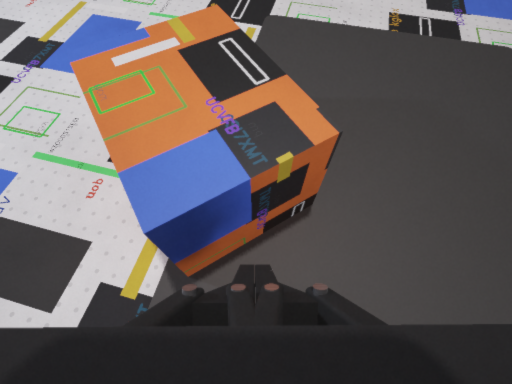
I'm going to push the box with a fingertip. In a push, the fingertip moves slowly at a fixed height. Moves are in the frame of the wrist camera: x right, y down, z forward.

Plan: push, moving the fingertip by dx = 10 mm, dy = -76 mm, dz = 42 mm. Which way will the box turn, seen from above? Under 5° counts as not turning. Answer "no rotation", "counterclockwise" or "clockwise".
counterclockwise

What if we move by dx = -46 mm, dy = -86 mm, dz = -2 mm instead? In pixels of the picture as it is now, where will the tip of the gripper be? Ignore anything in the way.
(141, 80)

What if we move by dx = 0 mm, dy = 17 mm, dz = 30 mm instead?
(255, 302)
